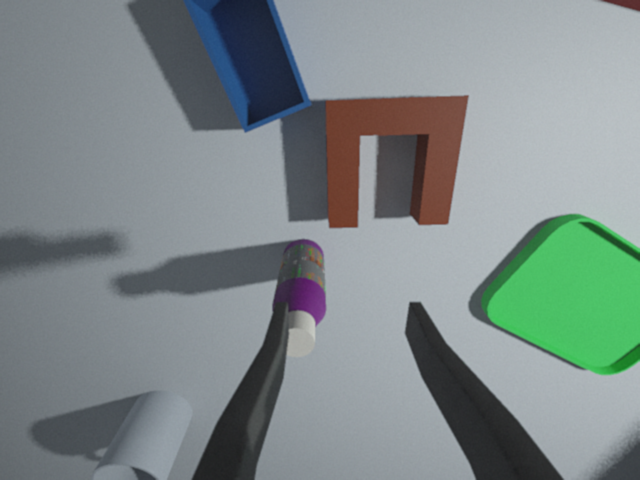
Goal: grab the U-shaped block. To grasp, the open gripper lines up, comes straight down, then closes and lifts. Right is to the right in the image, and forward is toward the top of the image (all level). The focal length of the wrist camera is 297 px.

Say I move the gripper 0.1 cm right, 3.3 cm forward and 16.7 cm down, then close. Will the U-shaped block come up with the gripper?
Yes.

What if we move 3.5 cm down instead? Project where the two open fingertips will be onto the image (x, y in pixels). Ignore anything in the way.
(293, 284) and (392, 283)

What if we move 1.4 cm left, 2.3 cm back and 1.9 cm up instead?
(260, 377) and (384, 376)
